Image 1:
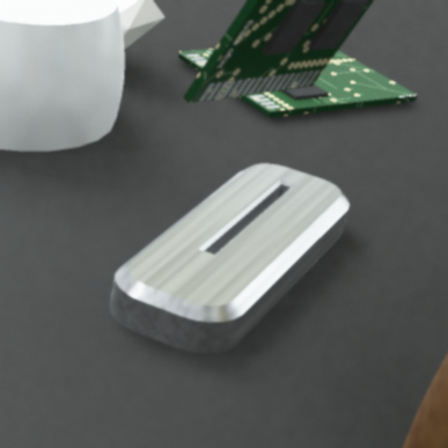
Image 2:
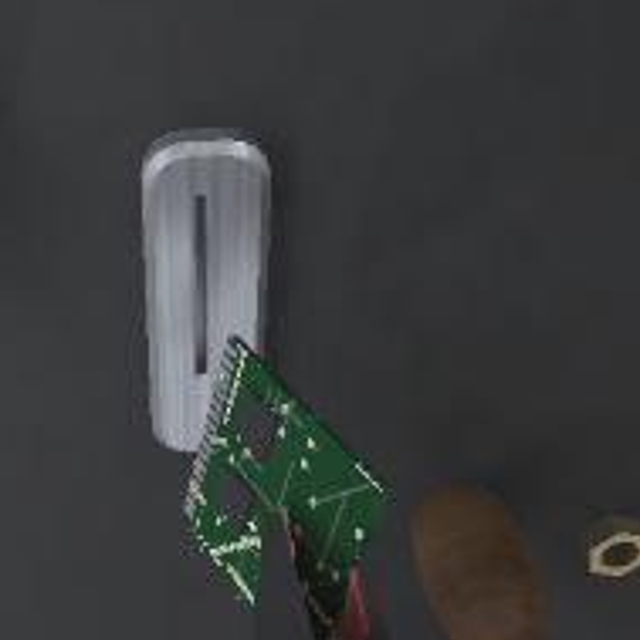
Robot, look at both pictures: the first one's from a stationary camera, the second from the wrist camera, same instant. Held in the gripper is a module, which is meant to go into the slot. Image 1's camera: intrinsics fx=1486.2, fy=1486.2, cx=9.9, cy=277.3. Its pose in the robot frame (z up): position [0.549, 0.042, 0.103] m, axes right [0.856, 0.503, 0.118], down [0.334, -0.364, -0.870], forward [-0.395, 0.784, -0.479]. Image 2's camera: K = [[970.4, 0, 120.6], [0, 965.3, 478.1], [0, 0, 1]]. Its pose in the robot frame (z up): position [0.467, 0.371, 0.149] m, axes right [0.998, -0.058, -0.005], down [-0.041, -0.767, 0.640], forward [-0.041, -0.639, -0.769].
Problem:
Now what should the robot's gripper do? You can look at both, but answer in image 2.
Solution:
Swing the module's tail end 21.7 degrees to the left, pivoting on its leading end. Turn it 14.8 degrees anticlockwise, as seen from its tail end. Shift the module 1.9 mm to the right and 11.8 mm toward the viewer. Then slide it straight in.
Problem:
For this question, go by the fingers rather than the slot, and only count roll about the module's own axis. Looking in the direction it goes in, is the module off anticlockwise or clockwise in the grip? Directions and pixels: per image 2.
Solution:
clockwise
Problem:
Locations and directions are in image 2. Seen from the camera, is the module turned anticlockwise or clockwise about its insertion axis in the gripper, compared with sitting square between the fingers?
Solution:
Clockwise
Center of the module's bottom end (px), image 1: [250, 92]
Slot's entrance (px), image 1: [249, 215]
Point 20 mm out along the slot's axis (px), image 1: [271, 114]
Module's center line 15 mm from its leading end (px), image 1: [299, 21]
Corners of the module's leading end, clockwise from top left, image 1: [182, 97], [305, 81], [311, 87], [188, 104]
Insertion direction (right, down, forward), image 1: [-0.12, 0.87, 0.48]
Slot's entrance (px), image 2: [201, 292]
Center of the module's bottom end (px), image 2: [206, 431]
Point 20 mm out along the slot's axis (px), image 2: [208, 349]
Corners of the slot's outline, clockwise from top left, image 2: [195, 197], [207, 196], [207, 375], [196, 376]
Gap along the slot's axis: 27.4 mm
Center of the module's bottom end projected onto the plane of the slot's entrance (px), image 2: [198, 347]
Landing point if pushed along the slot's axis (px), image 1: [220, 236]
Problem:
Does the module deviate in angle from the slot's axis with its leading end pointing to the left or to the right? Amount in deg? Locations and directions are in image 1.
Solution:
Left, 21.1 degrees
